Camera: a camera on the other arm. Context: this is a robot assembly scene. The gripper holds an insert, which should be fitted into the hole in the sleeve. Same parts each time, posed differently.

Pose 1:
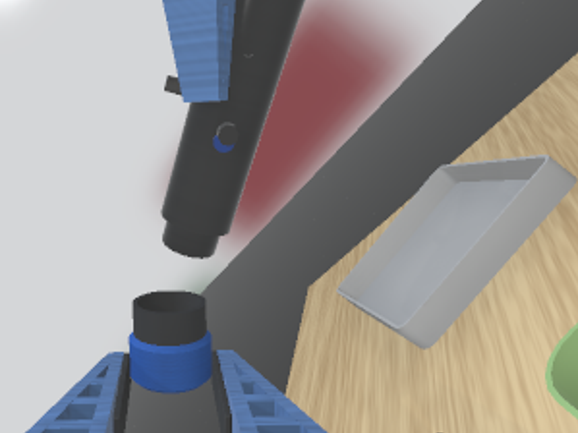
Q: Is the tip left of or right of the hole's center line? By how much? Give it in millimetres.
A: right, 6 mm

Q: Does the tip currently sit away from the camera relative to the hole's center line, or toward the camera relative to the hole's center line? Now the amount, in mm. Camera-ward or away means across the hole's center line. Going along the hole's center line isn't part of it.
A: away, 9 mm

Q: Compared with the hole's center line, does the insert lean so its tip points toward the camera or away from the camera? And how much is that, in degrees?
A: away, 9°
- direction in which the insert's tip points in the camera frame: [-0.24, 0.88, 0.40]

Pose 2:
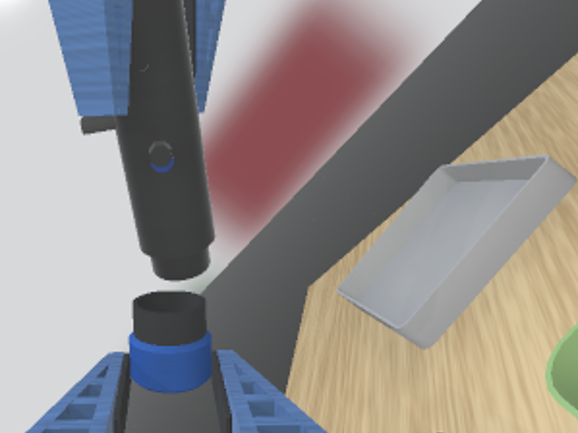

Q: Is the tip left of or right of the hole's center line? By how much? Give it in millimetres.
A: right, 4 mm

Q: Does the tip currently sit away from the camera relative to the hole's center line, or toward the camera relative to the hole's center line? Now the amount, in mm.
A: toward, 2 mm

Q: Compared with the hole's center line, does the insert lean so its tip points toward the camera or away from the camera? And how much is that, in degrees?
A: away, 14°
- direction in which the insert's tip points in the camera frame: [0.18, 0.87, 0.46]

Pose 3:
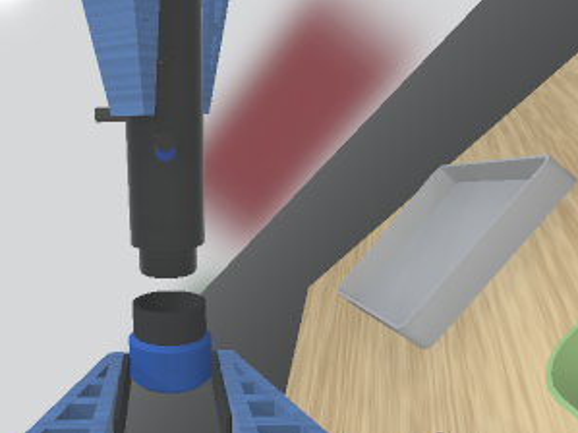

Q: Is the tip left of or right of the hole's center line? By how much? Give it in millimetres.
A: 0 mm

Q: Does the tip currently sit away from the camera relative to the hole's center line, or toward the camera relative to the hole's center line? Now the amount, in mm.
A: 0 mm

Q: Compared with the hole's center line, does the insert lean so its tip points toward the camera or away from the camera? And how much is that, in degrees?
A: 0°
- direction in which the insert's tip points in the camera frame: [0.03, 0.97, 0.25]

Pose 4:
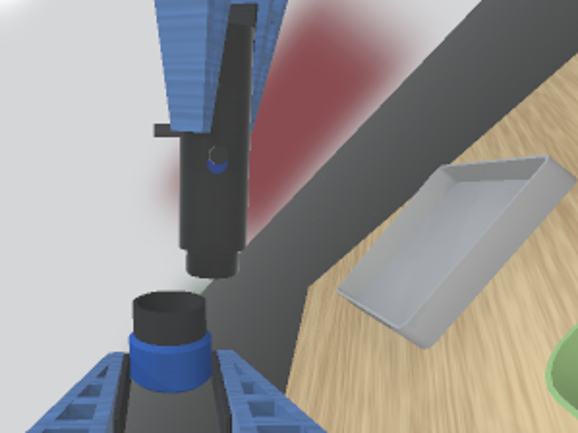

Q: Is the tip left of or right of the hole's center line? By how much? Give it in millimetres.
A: right, 13 mm

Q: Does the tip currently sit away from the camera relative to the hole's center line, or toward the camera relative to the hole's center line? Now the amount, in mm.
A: away, 17 mm

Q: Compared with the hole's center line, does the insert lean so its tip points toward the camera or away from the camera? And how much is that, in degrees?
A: toward, 1°
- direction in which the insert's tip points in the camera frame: [0.01, 0.97, 0.23]

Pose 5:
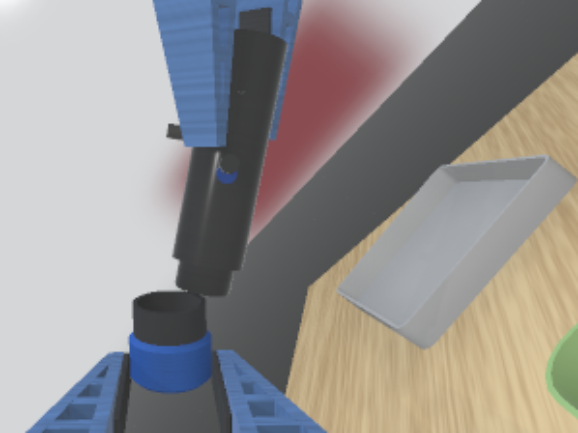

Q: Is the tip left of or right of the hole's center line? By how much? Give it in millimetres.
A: right, 10 mm

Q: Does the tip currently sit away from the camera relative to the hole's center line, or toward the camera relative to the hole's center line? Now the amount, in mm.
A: away, 5 mm

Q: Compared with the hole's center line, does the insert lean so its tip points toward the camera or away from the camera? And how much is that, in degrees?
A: toward, 7°
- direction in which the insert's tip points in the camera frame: [-0.17, 0.97, 0.15]

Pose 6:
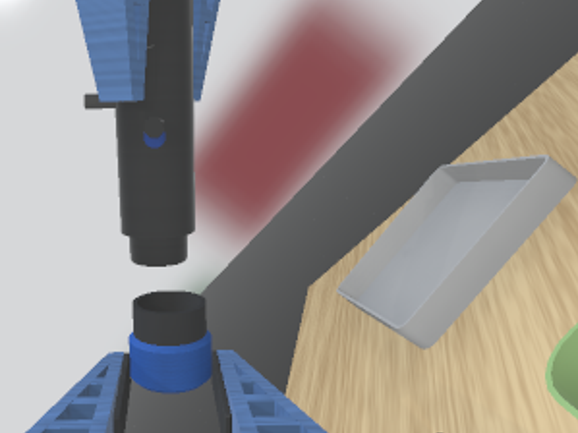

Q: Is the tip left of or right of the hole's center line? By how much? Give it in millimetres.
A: left, 3 mm

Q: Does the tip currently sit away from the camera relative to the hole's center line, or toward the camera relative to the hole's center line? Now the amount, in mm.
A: 0 mm

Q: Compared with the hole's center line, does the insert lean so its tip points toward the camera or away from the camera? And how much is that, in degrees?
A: away, 1°
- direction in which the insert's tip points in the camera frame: [0.03, 0.97, 0.26]

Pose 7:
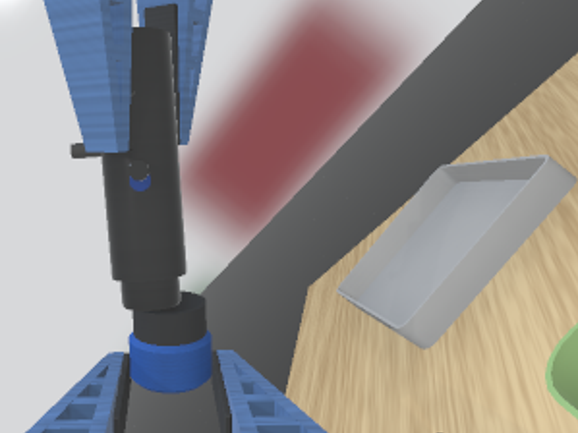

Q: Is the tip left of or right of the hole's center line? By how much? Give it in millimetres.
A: left, 5 mm

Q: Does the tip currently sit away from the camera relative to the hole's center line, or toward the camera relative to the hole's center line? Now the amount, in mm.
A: toward, 6 mm

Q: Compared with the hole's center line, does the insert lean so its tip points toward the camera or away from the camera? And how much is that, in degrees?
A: toward, 7°
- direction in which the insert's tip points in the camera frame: [0.08, 0.99, 0.13]

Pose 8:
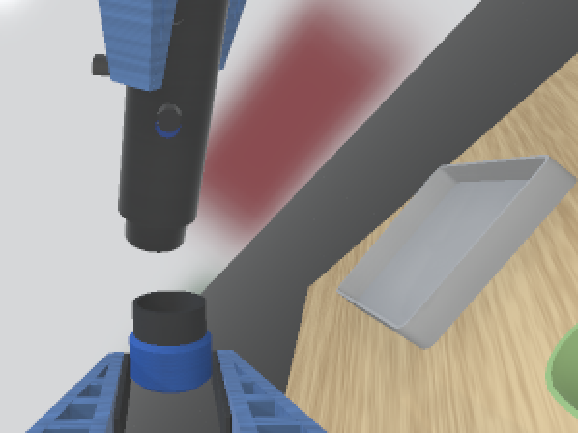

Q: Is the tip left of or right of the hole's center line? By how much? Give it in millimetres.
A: left, 4 mm

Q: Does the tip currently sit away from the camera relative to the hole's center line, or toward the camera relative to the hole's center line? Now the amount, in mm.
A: toward, 6 mm

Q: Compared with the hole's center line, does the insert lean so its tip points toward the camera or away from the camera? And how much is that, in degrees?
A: away, 17°
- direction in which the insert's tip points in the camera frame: [-0.09, 0.85, 0.52]
